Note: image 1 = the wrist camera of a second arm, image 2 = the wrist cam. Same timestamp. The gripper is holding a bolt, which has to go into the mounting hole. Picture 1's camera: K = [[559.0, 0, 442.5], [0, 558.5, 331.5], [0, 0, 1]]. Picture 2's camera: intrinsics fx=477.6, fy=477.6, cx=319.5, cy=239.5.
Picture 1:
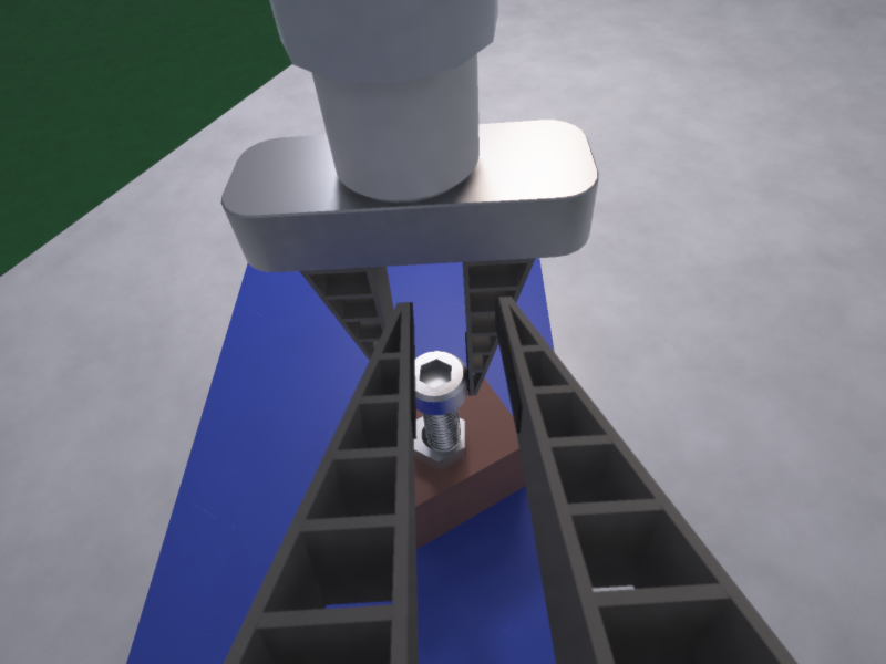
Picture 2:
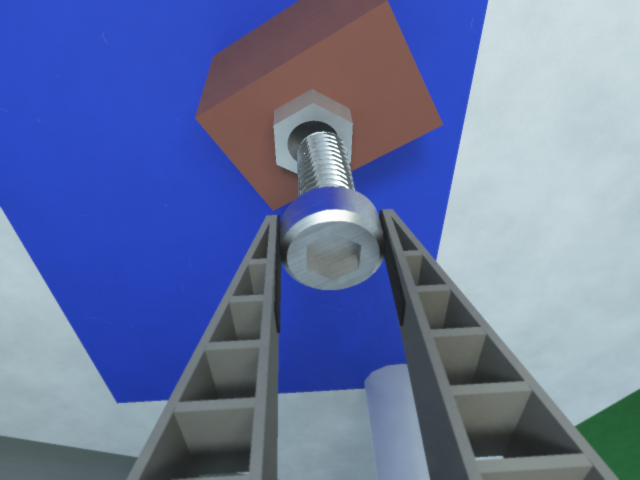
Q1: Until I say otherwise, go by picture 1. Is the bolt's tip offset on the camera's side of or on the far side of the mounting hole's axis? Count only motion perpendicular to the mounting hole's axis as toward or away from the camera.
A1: Camera's side

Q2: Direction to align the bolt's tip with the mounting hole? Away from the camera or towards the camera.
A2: Away

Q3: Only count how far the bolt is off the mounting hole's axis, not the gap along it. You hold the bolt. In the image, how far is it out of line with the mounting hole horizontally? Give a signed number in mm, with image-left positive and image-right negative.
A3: -2.8 mm

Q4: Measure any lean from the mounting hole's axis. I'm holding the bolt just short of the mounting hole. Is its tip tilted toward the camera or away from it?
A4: Toward the camera.

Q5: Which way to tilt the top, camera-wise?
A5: Toward the camera.
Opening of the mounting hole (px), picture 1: [438, 434]
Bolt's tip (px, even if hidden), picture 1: [444, 437]
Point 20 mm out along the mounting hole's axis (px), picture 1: [436, 416]
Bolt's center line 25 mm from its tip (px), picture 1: [440, 413]
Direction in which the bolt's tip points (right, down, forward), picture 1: [0.07, 0.65, 0.75]
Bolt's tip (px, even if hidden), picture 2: [322, 153]
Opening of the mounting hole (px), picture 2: [313, 144]
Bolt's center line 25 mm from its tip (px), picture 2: [325, 188]
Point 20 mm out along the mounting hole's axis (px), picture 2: [315, 173]
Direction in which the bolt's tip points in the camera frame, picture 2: [-0.05, -0.63, 0.77]
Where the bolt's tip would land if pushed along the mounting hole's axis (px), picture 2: [321, 150]
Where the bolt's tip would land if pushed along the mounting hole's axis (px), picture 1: [444, 438]

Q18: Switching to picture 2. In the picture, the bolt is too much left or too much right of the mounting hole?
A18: Too much right

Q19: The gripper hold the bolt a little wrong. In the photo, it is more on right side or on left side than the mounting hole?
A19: Right side
